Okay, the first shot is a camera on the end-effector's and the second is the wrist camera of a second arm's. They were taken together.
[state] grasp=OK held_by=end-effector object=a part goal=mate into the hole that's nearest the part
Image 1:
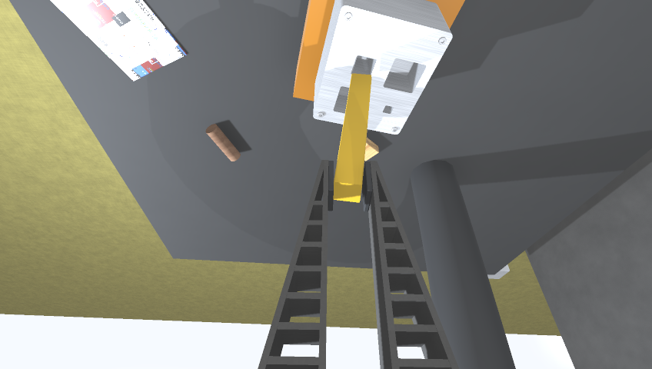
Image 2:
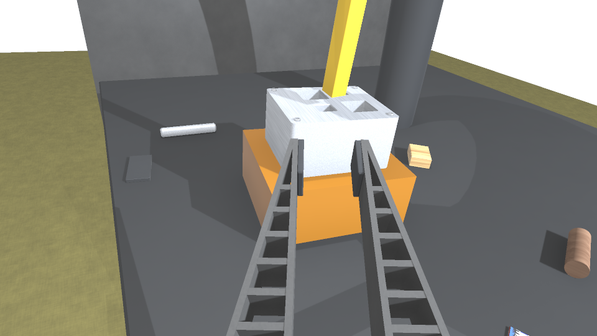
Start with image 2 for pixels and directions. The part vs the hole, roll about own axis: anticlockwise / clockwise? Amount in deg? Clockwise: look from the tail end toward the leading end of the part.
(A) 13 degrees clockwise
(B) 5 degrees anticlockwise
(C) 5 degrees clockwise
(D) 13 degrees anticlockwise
D

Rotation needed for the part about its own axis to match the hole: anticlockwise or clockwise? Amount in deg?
13 degrees clockwise
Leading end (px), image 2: x=333, y=92
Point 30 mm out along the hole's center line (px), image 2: x=330, y=69
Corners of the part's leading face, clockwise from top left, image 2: x=321, y=89, x=335, y=87, x=345, y=95, x=331, y=97
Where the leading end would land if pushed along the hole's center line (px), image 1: x=359, y=72
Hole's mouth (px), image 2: x=325, y=107
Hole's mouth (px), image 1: x=364, y=67

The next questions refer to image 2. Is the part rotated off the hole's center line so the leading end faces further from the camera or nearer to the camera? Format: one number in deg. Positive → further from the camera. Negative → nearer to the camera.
7
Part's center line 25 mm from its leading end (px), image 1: x=358, y=105
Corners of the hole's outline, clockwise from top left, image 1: x=357, y=55, x=377, y=60, x=370, y=78, x=351, y=73
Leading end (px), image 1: x=360, y=83
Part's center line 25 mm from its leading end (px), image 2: x=340, y=60
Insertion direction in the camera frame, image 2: [-0.09, 0.86, 0.51]

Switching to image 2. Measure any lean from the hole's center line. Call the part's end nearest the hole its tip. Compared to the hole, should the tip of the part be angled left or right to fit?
Right.

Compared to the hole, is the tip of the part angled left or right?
Left.
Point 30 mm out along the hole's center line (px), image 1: x=367, y=93
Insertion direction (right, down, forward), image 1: [0.01, -0.78, 0.63]
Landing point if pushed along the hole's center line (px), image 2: x=331, y=108
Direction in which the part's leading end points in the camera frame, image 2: [-0.13, 0.78, 0.61]

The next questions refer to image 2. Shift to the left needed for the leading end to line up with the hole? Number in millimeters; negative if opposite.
5

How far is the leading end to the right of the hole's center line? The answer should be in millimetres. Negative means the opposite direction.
5
